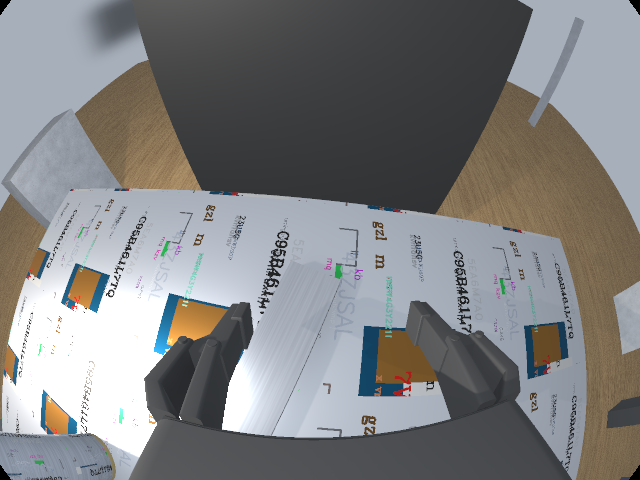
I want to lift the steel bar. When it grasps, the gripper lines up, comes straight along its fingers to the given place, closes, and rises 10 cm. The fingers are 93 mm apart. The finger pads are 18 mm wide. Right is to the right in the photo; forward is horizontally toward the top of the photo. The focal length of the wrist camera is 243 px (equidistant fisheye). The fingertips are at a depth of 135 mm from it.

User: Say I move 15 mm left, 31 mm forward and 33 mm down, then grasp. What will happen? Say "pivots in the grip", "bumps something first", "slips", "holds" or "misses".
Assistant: slips
